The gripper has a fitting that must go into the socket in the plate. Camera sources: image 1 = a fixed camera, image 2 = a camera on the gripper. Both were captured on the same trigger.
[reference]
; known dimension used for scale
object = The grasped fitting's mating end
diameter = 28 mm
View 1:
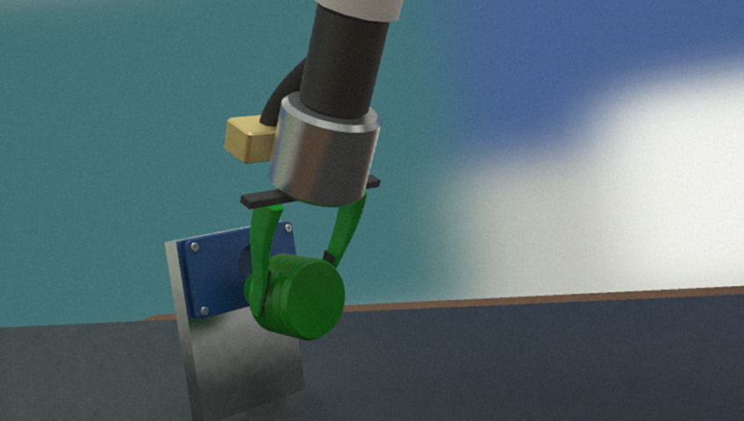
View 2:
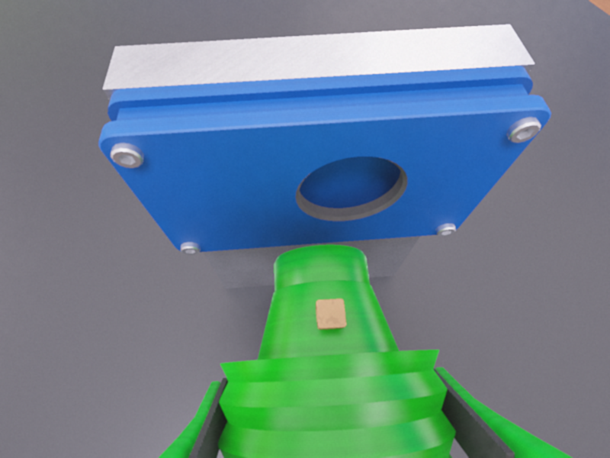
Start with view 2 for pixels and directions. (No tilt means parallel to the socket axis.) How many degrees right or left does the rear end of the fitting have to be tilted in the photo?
2° right.
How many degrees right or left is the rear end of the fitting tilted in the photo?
2° left.
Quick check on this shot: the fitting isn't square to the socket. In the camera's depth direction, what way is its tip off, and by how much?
Toward the camera, 6°
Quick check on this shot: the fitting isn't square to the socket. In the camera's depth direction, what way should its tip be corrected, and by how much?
Away from the camera, 6°
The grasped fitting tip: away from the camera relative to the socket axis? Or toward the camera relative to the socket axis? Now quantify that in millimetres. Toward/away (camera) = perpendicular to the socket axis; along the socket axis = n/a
16 mm away
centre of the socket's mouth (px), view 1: (255, 263)
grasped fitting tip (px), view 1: (258, 288)
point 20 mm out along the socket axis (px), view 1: (271, 263)
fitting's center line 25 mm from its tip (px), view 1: (278, 292)
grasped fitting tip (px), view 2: (319, 259)
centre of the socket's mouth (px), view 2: (350, 193)
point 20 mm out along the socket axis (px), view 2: (362, 259)
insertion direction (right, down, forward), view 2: [-0.08, -0.87, 0.48]
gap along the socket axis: 12 mm
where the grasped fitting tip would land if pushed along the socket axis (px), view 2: (315, 225)
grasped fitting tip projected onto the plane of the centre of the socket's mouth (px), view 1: (248, 288)
